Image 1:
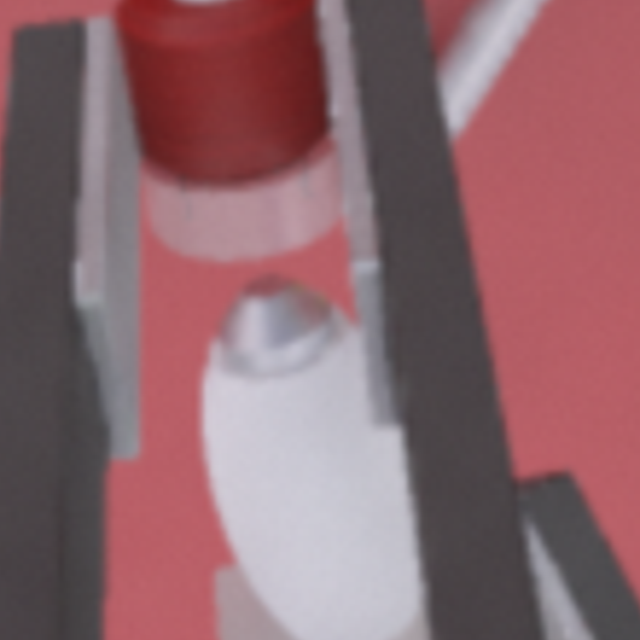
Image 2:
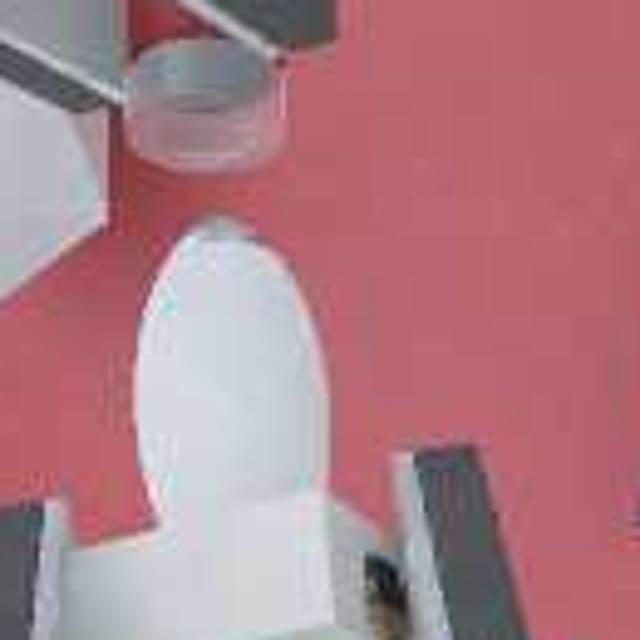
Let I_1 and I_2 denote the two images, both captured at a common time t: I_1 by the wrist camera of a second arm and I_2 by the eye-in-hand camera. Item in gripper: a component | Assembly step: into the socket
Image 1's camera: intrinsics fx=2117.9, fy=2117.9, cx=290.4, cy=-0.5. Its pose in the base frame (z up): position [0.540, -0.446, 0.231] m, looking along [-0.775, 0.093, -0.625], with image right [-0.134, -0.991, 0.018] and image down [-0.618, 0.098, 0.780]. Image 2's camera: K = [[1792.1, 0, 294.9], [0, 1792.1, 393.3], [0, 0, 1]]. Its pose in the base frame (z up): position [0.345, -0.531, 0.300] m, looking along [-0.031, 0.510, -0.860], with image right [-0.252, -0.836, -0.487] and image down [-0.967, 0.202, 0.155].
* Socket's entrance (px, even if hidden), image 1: [249, 207]
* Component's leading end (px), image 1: [264, 287]
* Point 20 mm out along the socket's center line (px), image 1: [276, 379]
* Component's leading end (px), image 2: [218, 227]
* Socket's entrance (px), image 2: [206, 134]
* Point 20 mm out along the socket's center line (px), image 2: [204, 289]
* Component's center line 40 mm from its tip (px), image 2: [243, 548]
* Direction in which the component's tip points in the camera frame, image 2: [-0.09, -0.90, 0.42]
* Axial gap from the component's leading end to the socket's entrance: 10.9 mm
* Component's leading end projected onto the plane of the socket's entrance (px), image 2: [219, 144]
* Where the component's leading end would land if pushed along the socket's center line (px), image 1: [249, 192]

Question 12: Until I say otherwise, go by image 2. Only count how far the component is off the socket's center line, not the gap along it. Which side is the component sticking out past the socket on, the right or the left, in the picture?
right

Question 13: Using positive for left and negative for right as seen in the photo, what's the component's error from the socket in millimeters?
-1.6 mm

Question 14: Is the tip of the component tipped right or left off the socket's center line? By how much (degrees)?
Left, 4 degrees

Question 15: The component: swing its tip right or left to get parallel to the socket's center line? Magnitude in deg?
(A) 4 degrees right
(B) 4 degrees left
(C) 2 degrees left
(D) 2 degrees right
A

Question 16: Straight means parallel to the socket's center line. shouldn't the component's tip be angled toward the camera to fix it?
yes

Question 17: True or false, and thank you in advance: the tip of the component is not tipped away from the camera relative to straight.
False

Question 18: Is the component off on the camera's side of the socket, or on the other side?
the other side

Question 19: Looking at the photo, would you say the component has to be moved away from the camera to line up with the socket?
No

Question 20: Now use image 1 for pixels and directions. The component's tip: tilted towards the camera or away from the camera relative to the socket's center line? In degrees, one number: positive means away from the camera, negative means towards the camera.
2

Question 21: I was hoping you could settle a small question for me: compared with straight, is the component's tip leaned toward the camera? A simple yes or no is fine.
No
